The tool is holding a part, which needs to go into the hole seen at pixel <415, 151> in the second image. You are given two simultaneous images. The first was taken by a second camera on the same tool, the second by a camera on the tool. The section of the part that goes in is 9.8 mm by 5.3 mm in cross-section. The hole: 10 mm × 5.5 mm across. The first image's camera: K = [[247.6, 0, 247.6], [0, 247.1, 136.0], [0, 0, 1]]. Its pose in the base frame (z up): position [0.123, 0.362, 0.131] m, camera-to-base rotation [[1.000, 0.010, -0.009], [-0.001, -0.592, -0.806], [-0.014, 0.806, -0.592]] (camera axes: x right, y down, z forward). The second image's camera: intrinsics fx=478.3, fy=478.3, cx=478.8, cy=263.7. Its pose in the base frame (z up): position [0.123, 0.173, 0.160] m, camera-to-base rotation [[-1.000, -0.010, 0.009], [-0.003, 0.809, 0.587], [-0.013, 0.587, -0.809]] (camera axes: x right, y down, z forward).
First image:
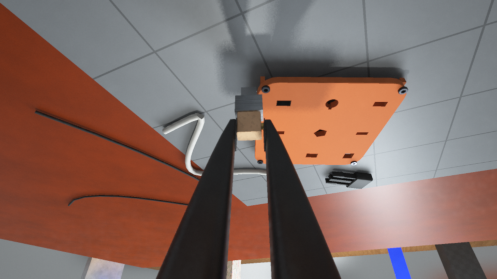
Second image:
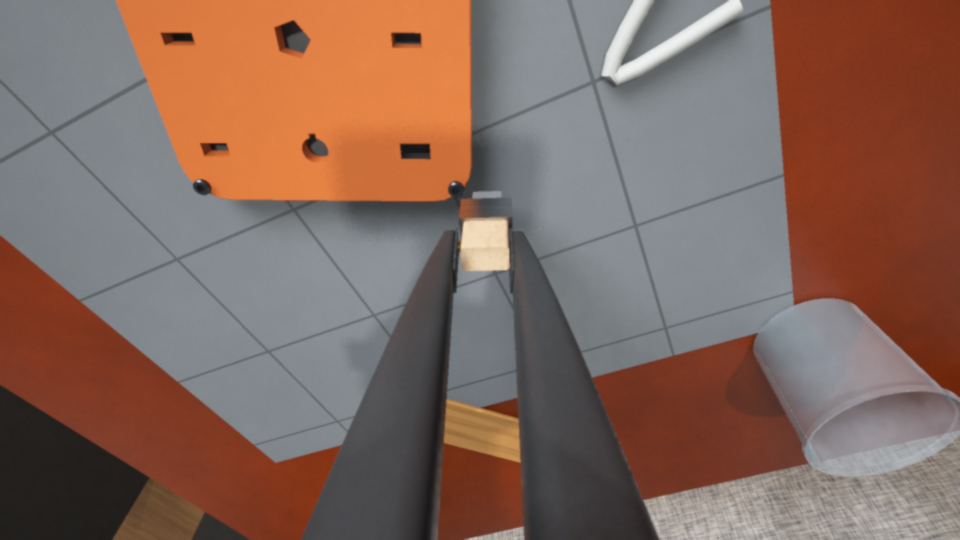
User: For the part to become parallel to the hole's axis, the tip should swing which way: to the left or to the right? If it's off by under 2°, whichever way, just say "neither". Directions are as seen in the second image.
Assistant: neither
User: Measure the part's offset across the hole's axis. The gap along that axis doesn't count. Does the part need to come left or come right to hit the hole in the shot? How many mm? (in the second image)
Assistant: Left, 26.3 mm
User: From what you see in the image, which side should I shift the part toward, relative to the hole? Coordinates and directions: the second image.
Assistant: The left
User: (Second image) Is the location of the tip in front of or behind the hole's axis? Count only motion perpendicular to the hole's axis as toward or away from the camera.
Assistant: behind
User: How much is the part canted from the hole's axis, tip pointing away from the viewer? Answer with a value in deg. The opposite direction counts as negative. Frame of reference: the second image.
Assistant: 0
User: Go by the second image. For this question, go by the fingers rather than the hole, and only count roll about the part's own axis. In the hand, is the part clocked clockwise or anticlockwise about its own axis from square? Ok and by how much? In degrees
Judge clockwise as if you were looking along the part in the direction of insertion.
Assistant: 3° anticlockwise
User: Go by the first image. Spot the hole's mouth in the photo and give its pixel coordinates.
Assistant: (283, 103)
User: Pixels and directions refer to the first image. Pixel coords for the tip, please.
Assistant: (248, 89)
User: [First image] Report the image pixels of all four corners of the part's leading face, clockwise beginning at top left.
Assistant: (241, 87), (256, 86), (256, 92), (242, 93)
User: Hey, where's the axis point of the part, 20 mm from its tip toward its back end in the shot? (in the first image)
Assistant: (249, 113)
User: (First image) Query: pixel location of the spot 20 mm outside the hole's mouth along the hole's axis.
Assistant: (285, 125)
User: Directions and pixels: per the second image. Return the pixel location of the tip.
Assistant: (487, 197)
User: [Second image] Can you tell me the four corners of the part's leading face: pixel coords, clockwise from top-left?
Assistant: (473, 191), (500, 190), (501, 203), (474, 204)
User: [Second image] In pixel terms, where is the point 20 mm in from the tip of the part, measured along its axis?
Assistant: (486, 228)
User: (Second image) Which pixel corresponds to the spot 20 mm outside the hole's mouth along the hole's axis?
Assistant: (407, 177)
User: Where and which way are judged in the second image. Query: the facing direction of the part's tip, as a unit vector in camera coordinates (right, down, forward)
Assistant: [0.03, -0.58, 0.81]
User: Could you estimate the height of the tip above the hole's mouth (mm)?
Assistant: 3.4
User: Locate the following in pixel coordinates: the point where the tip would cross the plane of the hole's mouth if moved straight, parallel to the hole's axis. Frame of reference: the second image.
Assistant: (487, 193)
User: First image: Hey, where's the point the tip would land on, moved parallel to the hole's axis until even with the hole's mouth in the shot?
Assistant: (249, 86)
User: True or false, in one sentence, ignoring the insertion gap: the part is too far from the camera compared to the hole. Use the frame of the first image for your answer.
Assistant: False, it is not too far from the camera.
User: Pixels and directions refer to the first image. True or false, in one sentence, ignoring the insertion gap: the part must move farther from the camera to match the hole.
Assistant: True, it must move farther from the camera.
